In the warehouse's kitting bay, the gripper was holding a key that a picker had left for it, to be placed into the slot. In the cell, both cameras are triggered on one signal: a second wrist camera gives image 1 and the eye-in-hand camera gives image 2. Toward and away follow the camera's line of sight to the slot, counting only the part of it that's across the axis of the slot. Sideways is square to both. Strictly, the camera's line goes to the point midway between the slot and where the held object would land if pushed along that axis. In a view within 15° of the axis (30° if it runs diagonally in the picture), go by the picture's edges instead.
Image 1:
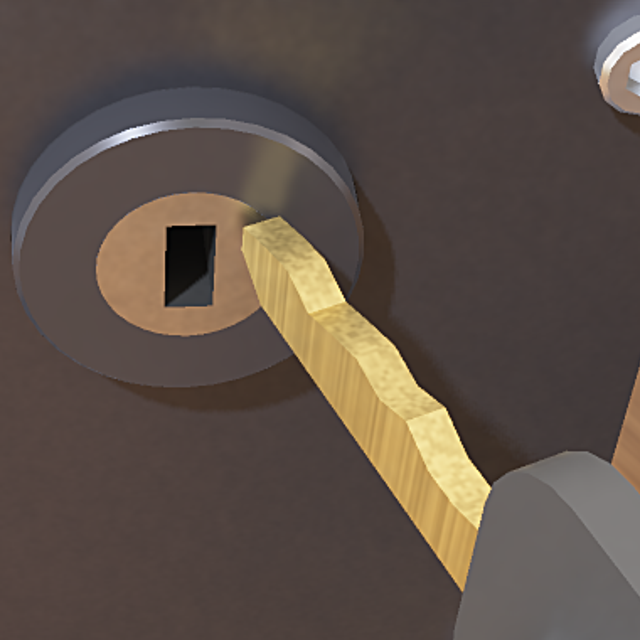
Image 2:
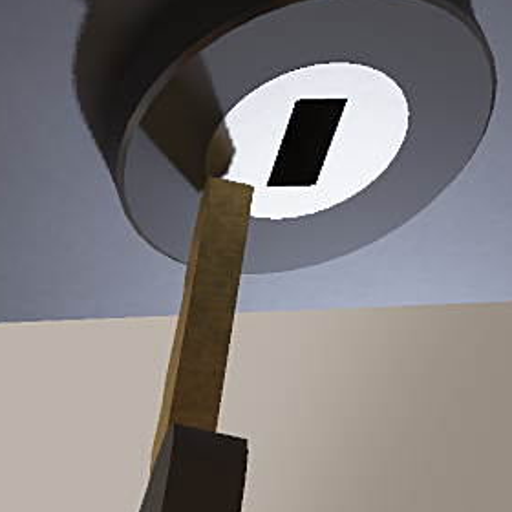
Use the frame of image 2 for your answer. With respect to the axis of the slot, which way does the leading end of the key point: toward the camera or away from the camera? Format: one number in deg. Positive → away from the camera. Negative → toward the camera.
12

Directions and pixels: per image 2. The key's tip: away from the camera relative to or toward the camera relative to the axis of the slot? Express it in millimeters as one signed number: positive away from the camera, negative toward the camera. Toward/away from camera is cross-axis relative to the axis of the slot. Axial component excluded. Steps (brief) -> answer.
Image 2: leading end at [225, 191], slot at [305, 143]
Image 1: leading end at [260, 233], slot at [189, 266]
Let g be the gap along the axis, d the offset away from image 2's camera, and s the offset to the right in image 2
s ≈ -5.4 mm
In image 2 it looks 0.7 mm out along the axis: 0.72 g + 0.69 d + 0.02 s = 0.7
In image 1 it looks -1.5 mm out along the axis: 0.67 g - 0.68 d + 0.29 s = -1.5
Solving: g = 0.6 mm, d = 0.5 mm
So: 0.5

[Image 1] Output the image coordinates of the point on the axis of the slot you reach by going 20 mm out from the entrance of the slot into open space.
[218, 493]

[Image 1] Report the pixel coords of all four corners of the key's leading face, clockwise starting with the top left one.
[243, 227], [279, 216], [277, 238], [241, 249]

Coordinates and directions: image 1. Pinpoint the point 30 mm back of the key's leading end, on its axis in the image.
[501, 566]

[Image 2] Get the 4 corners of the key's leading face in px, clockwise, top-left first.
[208, 175], [250, 184], [242, 207], [200, 199]

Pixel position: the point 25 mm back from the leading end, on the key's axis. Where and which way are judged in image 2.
[176, 476]

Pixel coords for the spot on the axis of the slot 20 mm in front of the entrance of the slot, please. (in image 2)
[404, 381]

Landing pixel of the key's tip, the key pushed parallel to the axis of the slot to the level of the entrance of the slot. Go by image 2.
[222, 184]

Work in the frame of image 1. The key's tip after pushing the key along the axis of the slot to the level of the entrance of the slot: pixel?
[259, 226]

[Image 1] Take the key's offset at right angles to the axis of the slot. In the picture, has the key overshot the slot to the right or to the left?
It has overshot to the right.

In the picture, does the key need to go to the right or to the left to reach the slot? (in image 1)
It needs to go to the left.
